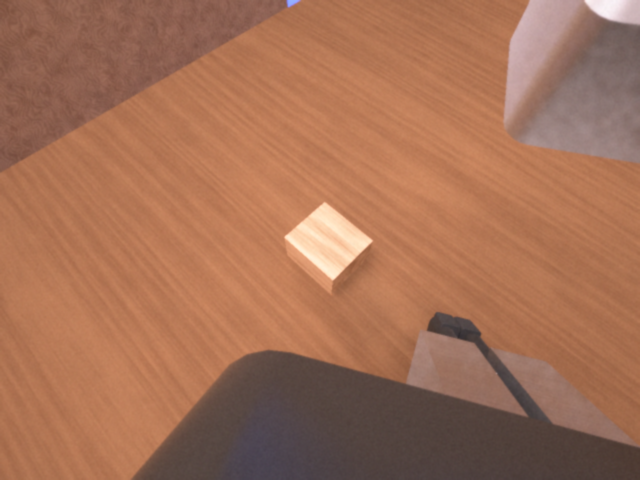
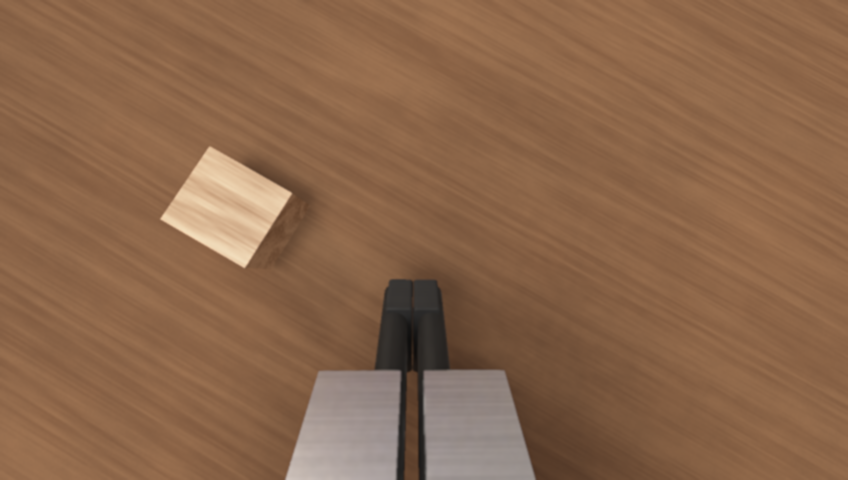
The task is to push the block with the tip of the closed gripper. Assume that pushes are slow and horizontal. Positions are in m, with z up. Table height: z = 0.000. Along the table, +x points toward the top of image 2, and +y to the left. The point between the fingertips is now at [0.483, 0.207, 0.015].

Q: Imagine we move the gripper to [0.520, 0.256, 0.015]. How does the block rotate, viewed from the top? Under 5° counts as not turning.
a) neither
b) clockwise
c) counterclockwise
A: c

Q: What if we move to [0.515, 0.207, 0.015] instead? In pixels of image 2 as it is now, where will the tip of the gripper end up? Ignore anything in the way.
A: [413, 219]

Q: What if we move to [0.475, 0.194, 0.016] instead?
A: [449, 336]
